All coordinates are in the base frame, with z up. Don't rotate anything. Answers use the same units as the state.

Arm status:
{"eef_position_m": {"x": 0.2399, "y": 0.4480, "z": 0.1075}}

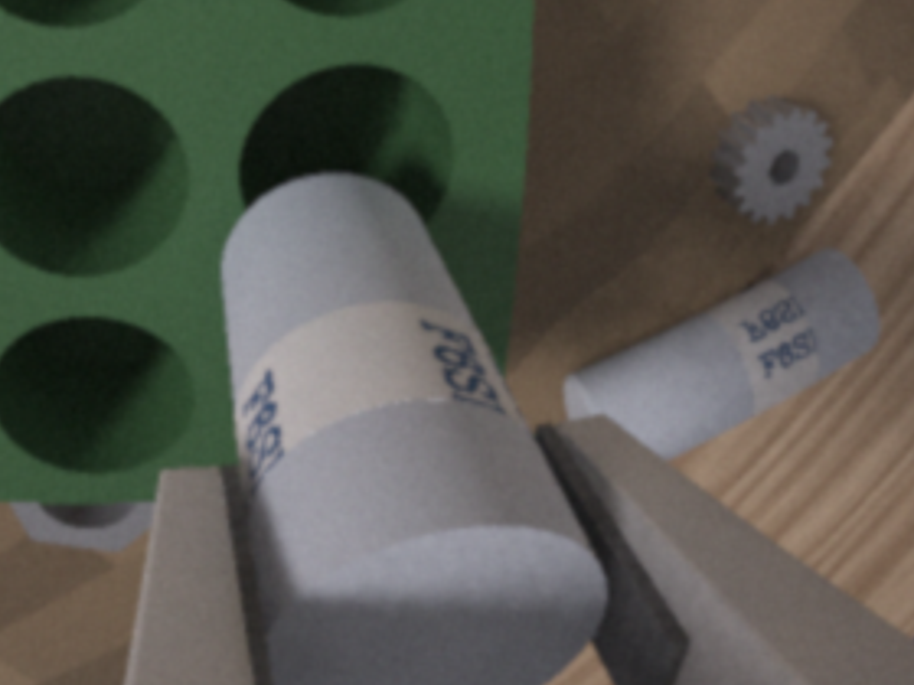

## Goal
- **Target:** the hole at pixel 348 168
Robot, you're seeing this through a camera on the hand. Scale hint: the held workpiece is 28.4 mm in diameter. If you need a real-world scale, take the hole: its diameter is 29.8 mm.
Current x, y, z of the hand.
{"x": 0.2399, "y": 0.4480, "z": 0.1075}
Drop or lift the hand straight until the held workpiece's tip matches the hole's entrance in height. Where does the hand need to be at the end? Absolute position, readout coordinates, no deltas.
{"x": 0.2399, "y": 0.4480, "z": 0.1069}
